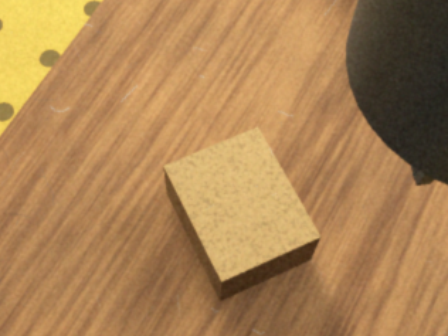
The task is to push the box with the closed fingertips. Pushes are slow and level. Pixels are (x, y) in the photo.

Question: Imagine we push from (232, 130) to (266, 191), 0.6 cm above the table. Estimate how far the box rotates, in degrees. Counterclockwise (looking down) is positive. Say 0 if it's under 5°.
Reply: -26
